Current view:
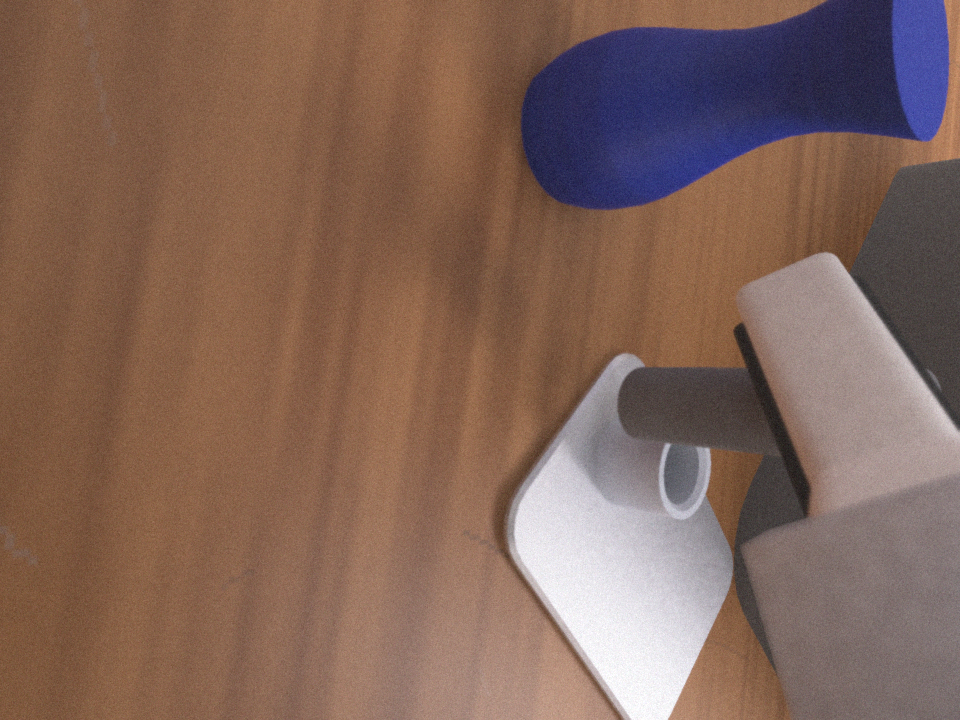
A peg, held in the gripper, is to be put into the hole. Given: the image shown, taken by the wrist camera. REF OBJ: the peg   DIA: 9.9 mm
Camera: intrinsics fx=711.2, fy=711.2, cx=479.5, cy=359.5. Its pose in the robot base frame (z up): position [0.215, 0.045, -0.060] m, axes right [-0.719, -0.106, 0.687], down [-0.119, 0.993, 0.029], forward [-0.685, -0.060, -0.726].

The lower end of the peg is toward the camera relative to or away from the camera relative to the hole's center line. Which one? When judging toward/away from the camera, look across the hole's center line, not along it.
Toward
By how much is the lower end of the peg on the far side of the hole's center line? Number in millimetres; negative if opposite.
-14.4
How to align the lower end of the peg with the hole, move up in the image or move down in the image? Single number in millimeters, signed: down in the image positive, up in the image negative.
+8.6
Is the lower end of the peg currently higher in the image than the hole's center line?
Yes
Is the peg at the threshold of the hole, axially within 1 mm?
Yes
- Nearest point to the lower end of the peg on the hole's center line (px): [691, 471]
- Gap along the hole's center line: 0.8 mm
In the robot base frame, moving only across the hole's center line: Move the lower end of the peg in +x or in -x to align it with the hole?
-x
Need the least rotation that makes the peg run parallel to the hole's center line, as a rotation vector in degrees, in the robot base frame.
[-1, -8, 0]
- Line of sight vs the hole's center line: 60°
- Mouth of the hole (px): [686, 470]
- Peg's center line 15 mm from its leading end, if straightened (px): [749, 412]
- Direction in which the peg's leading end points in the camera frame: [-0.59, 0.00, 0.81]
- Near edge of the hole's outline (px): [667, 469]
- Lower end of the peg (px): [642, 403]
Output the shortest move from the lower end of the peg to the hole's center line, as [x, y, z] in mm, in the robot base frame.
[-14.1, 8.9, 0.0]
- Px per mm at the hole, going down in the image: 6.8
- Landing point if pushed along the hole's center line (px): [637, 403]
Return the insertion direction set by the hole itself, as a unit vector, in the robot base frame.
[0.00, 0.00, -1.00]
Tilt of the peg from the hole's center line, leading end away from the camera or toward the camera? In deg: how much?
Away, 8°
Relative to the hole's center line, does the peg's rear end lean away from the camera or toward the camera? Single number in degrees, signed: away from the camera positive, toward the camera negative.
-8
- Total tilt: 8°
